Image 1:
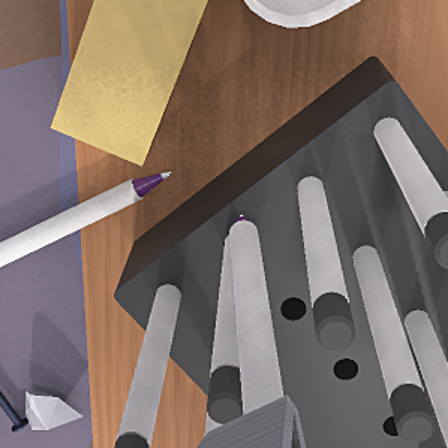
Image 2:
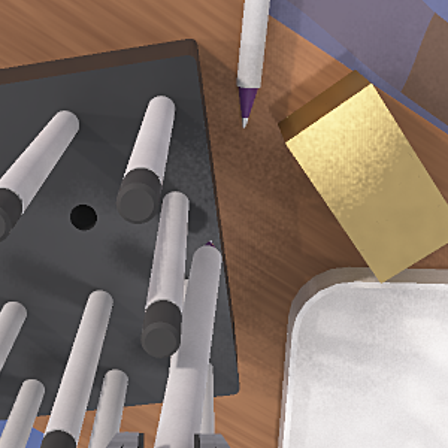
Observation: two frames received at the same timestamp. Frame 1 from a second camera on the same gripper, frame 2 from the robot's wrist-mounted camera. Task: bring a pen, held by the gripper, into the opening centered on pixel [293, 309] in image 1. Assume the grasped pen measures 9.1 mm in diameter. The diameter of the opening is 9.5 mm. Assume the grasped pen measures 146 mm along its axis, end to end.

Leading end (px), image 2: [210, 241]
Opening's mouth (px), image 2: [83, 217]
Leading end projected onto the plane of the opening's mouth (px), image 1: [242, 204]
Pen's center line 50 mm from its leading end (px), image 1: [249, 281]
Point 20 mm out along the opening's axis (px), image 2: [75, 236]
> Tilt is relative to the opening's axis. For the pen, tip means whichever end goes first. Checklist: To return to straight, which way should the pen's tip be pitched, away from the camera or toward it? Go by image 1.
The tip should be pitched 2° away from the camera.
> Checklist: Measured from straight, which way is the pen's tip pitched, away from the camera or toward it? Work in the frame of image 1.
The tip is pitched 2° toward the camera.
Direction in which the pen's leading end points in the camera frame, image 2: [0.12, -0.43, 0.89]
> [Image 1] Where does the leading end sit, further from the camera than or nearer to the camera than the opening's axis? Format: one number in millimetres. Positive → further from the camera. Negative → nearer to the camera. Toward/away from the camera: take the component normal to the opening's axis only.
-40.4
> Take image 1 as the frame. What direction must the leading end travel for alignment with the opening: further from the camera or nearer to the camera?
Further
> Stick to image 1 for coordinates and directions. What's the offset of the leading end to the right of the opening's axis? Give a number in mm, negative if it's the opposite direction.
-17.4
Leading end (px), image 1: [241, 215]
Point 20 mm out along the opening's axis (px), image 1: [295, 334]
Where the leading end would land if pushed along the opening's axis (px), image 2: [210, 230]
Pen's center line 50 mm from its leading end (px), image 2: [199, 305]
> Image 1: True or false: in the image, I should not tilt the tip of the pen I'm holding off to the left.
True
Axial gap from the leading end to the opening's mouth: 11.8 mm
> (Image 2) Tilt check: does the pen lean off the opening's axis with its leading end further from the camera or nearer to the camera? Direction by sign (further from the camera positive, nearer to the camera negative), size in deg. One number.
-3
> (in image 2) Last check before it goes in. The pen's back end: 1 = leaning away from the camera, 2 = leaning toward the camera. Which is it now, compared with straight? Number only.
1
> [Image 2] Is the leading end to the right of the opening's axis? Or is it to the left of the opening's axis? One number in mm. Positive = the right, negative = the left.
43.8
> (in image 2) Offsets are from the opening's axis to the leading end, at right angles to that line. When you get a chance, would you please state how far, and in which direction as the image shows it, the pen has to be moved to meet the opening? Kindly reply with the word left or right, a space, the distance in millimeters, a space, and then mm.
left 43.8 mm
